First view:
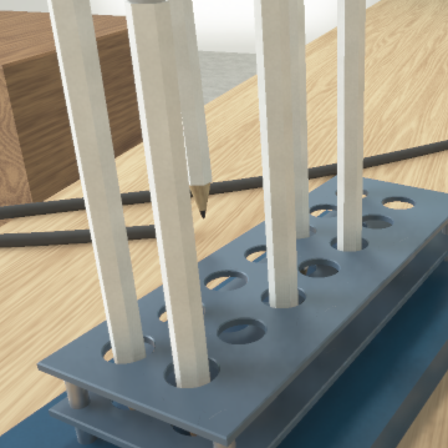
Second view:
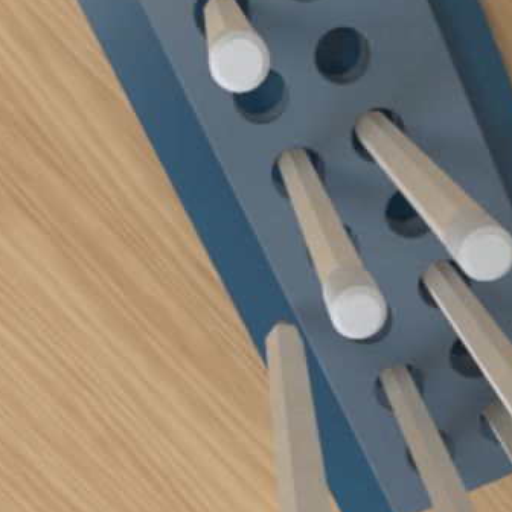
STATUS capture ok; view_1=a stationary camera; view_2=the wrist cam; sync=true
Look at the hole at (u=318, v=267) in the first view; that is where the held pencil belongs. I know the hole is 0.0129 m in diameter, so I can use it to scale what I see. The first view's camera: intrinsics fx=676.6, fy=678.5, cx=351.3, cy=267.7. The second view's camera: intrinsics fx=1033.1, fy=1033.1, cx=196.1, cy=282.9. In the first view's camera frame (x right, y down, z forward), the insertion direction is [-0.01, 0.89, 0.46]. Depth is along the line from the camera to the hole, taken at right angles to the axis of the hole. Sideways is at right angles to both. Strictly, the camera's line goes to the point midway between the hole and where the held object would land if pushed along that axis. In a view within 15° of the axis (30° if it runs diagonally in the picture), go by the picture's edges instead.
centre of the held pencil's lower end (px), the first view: [203, 218]
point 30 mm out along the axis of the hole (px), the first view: [317, 176]
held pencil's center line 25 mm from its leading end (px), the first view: [194, 142]
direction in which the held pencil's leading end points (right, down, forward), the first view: [0.01, 0.90, 0.44]
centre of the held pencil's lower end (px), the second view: [281, 320]
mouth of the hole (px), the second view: [412, 212]
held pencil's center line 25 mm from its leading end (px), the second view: [286, 362]
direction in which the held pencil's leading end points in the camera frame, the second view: [0.03, -0.32, 0.95]
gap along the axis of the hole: 11.3 mm
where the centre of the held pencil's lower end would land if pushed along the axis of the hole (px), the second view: [278, 304]
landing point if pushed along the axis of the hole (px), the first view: [206, 249]
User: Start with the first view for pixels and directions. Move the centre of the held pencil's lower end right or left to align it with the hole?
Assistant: right
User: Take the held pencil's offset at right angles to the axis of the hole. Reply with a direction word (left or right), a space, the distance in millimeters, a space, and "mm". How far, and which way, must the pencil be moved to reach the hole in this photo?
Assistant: right 35.4 mm
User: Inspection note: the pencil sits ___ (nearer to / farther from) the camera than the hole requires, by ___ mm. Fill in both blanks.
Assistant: Farther from, 17.0 mm
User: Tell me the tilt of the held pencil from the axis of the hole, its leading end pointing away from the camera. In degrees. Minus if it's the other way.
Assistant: -2
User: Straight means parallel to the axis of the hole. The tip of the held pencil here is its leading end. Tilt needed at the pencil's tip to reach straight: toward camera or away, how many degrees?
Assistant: Away, 2°
